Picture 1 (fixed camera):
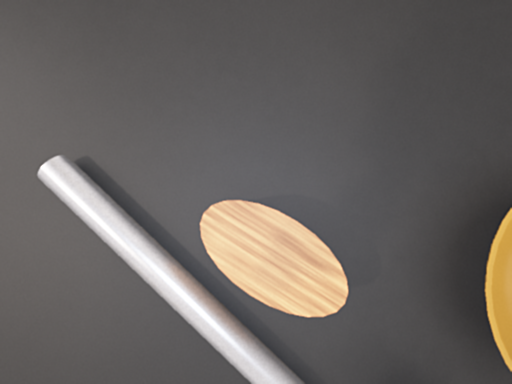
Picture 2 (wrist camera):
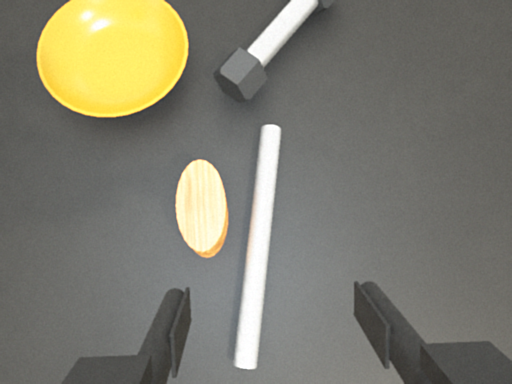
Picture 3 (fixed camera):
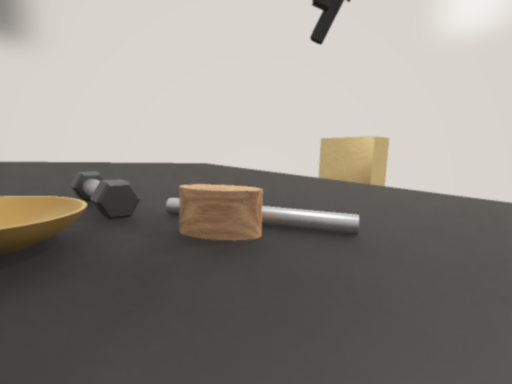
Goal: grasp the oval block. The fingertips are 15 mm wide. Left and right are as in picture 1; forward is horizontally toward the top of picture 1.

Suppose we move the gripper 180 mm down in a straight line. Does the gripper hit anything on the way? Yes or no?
No
